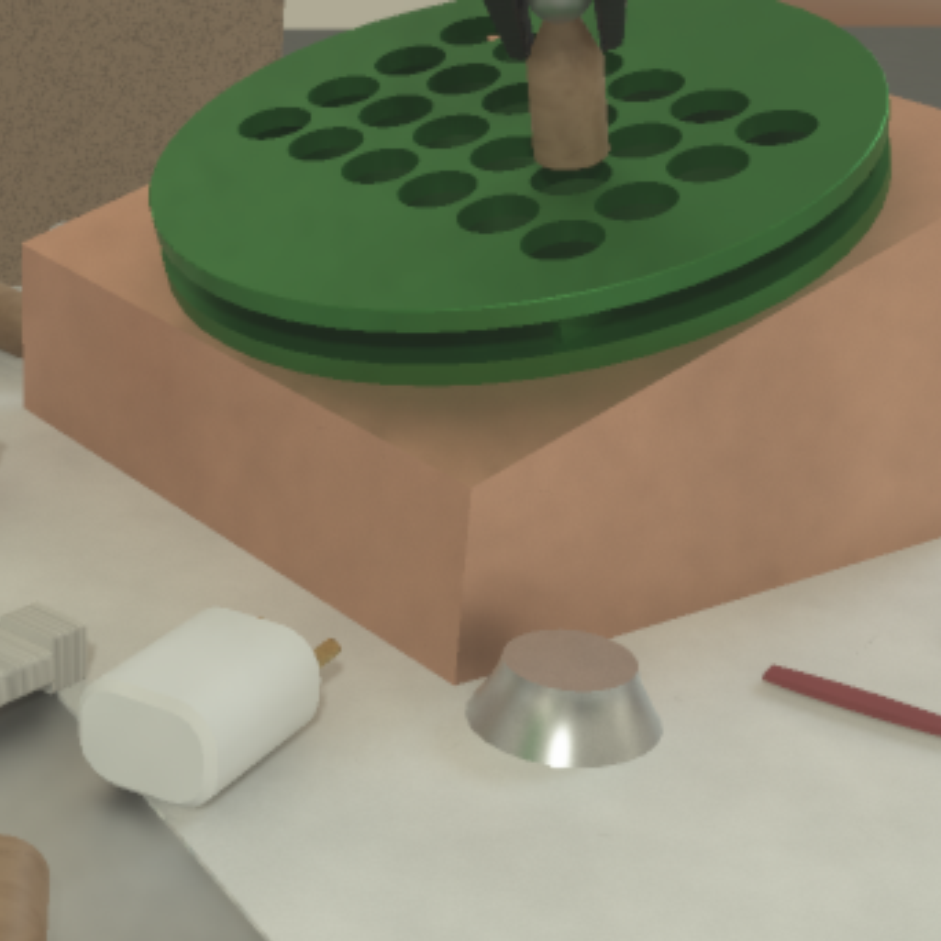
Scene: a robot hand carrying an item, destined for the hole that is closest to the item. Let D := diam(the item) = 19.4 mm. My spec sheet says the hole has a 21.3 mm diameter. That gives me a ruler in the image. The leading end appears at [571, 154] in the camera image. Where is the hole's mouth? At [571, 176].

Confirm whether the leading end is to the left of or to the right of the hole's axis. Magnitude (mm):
0.8 mm right
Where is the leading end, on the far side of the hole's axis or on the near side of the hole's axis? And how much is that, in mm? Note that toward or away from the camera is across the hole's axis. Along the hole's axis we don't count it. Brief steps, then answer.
Leading end at [571, 154], hole at [571, 176]
Gap along the axis ≈ 3.0 mm
Pushed straight in, it lands at [572, 165]
Its miss has a component of 10.8 px to the far side
Scale that way ≈ 1.67 px/mm
Offset = 10.8 / 1.67 = 6.5 mm
So: 6.5 mm to the far side
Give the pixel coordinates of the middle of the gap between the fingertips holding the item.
[567, 47]
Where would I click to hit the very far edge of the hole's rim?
[568, 158]
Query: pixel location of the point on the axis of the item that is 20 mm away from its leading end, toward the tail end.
[566, 81]
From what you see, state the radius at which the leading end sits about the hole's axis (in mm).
6.5
